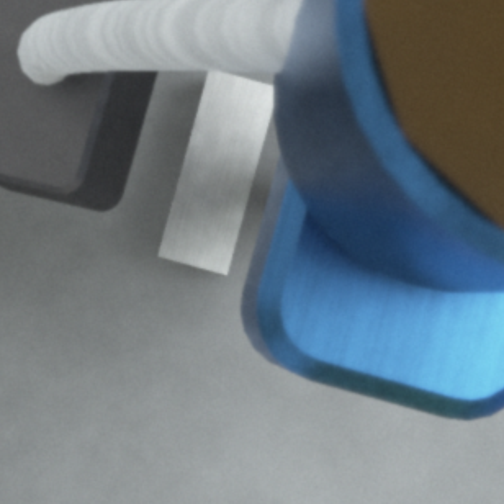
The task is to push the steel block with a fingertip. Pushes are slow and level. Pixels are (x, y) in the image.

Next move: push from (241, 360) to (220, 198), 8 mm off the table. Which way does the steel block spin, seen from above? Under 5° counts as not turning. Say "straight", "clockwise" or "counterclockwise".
straight
